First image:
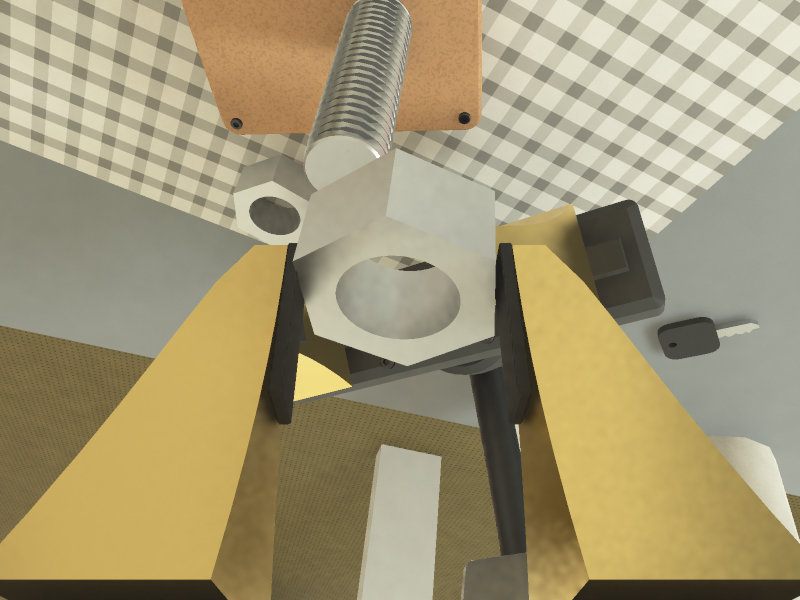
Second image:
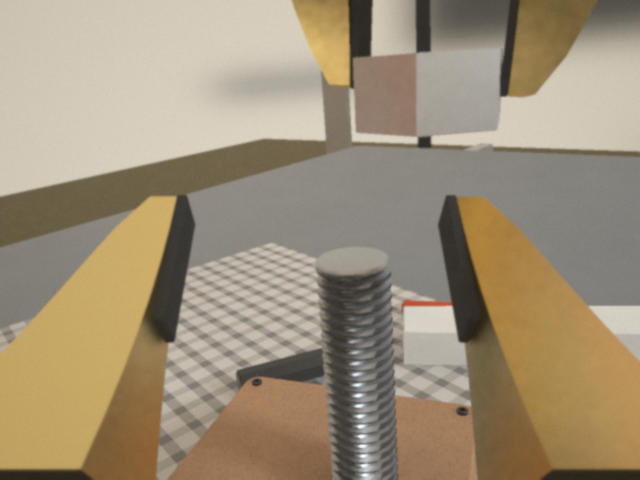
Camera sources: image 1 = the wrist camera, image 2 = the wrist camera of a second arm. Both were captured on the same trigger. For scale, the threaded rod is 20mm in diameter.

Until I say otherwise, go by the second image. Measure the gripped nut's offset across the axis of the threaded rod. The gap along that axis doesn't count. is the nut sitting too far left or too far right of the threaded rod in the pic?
too far right

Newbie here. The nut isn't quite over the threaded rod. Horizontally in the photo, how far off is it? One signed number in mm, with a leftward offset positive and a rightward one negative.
-20.1 mm

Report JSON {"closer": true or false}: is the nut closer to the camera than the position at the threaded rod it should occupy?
{"closer": false}

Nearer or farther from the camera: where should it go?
nearer
